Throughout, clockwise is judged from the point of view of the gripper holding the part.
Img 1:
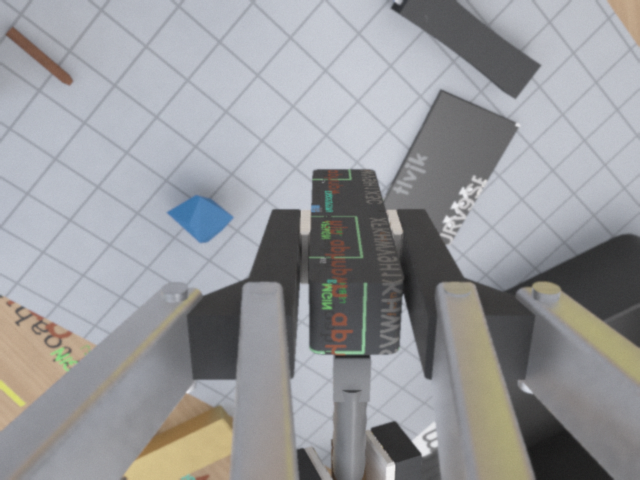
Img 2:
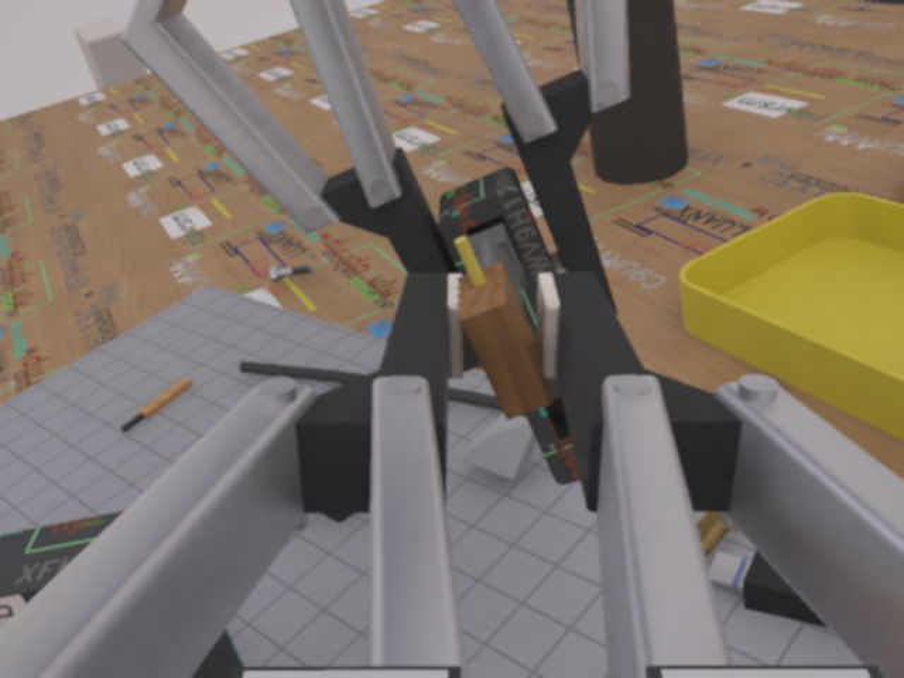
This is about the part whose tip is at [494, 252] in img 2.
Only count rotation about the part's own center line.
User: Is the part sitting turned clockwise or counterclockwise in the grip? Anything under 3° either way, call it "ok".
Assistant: counterclockwise
